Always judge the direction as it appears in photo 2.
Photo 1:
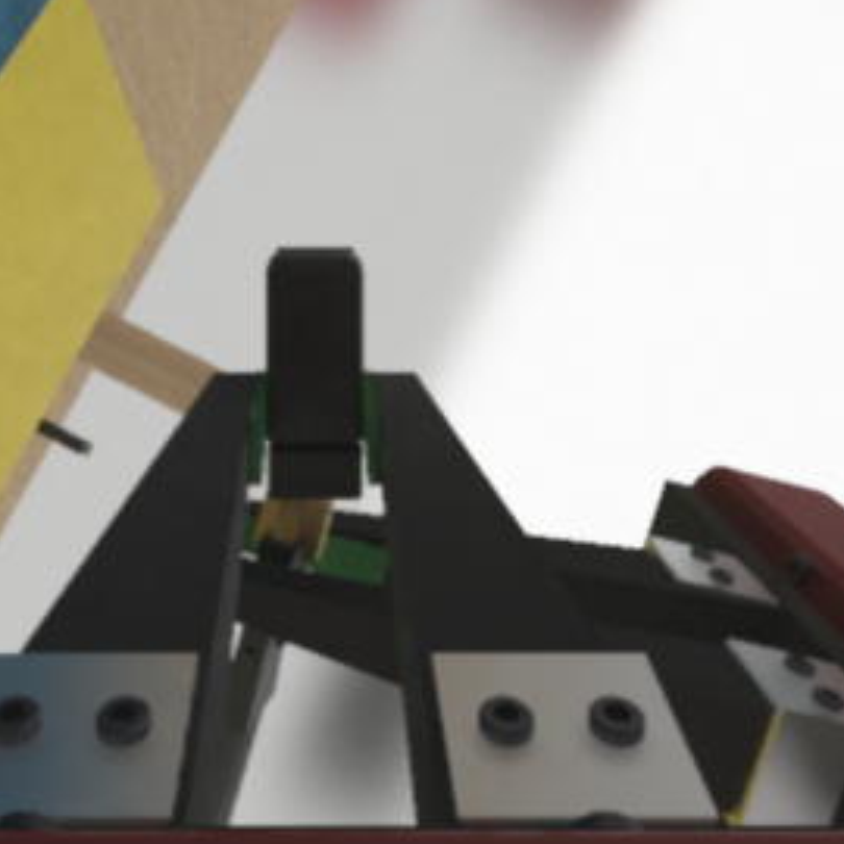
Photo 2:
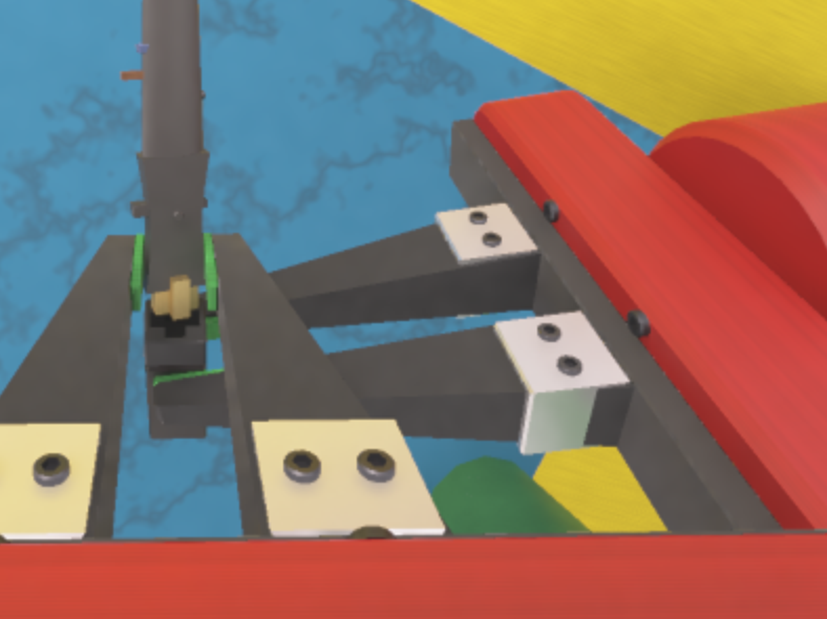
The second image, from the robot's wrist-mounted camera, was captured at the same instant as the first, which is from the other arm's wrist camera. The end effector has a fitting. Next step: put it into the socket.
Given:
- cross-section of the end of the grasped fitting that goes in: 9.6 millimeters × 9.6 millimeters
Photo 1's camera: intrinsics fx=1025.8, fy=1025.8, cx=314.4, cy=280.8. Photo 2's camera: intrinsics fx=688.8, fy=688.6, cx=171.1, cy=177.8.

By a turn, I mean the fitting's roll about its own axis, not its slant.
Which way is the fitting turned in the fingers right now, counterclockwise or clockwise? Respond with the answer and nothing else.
Counterclockwise

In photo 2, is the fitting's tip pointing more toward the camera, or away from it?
Away

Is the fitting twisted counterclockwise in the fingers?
Yes
